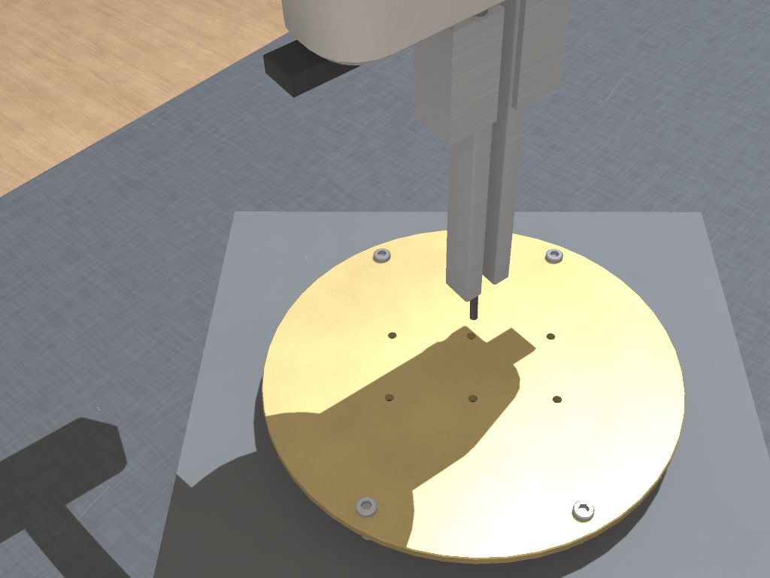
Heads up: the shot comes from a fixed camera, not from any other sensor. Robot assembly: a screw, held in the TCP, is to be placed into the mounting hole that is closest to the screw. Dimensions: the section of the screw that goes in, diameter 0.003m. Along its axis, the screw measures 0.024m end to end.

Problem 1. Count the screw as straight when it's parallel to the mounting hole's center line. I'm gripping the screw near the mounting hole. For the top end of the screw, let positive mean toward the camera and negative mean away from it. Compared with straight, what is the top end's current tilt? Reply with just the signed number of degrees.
-8
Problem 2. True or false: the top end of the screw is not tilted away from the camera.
False
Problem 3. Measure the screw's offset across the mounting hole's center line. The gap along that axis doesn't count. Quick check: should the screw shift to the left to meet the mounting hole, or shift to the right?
It should shift to the left.
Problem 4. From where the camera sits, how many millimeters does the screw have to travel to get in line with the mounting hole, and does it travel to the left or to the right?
0.6 mm, to the left
